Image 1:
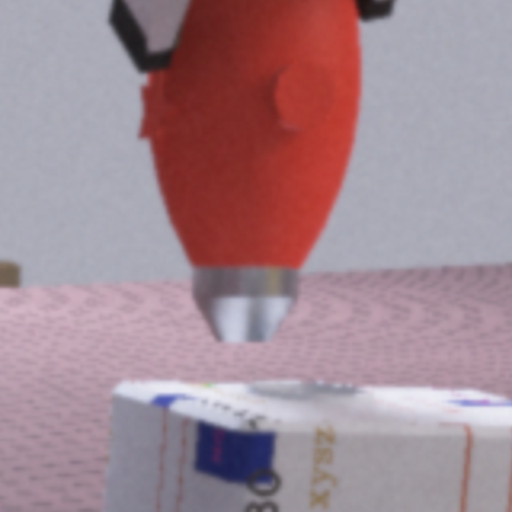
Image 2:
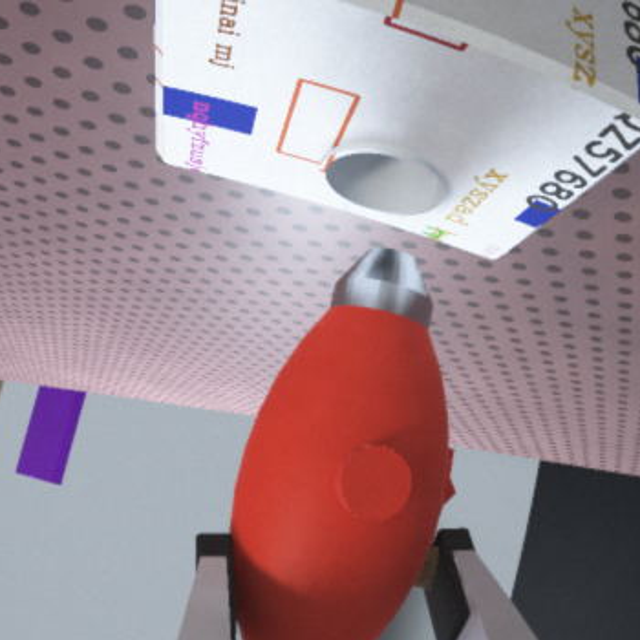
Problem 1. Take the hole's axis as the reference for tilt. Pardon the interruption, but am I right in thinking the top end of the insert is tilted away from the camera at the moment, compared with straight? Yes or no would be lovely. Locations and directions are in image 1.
Yes
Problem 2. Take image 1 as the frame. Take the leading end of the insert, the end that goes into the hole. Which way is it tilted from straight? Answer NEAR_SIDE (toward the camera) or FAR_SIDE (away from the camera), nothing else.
NEAR_SIDE
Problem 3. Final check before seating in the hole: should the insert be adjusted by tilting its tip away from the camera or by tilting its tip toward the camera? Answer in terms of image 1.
It should be adjusted by tilting its tip 4° away from the camera.
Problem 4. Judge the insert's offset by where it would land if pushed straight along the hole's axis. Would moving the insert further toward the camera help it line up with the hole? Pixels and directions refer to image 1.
Yes
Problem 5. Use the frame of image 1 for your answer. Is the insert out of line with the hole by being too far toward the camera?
No
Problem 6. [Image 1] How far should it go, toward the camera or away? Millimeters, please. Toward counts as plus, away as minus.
+10.1 mm
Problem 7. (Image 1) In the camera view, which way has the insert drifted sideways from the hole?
To the left
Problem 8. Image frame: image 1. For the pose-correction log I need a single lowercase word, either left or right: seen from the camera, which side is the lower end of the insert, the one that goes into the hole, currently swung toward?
right
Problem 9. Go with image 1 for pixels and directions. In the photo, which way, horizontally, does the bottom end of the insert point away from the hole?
Right
